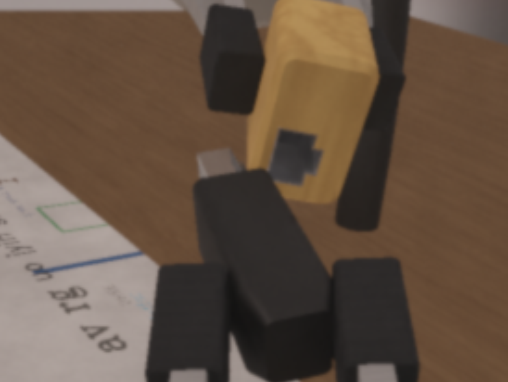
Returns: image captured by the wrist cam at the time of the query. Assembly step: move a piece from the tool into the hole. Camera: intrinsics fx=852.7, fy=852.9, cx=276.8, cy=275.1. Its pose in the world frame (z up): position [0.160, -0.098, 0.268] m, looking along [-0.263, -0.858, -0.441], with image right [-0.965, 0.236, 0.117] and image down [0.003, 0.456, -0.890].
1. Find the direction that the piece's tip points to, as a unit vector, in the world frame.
[0.06, -0.99, 0.11]
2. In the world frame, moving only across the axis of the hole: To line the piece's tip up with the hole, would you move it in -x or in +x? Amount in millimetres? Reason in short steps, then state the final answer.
Move right ≈ 15.3 mm, along [-0.97, 0.21, 0.10]
Move away from the camera ≈ 0.3 mm, along [-0.15, -0.24, -0.96]
x: 15.3 × -0.97 + 0.3 × -0.15 = -14.9 mm
Final answer: -x, 14.9 mm
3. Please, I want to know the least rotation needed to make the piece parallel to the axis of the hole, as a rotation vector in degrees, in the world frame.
[-9, -2, -14]
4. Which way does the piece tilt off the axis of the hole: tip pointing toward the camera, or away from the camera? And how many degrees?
Away, 7°
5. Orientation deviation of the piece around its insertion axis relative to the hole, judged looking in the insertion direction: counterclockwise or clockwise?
counterclockwise
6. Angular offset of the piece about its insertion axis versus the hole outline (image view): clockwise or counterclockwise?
counterclockwise
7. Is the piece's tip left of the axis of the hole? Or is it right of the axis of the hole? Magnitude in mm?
Left, 15.3 mm
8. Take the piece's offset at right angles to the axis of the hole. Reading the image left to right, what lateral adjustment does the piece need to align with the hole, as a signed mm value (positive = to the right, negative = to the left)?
+15.3 mm
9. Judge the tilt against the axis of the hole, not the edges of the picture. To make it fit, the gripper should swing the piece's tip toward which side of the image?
Right
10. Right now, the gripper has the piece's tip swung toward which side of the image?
Left
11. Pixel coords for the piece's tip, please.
x=215, y=175
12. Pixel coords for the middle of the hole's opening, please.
x=290, y=157
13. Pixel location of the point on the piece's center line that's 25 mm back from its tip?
x=246, y=239
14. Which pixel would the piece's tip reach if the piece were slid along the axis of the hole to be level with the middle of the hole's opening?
x=216, y=156
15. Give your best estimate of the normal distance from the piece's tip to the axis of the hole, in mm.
15.3 mm
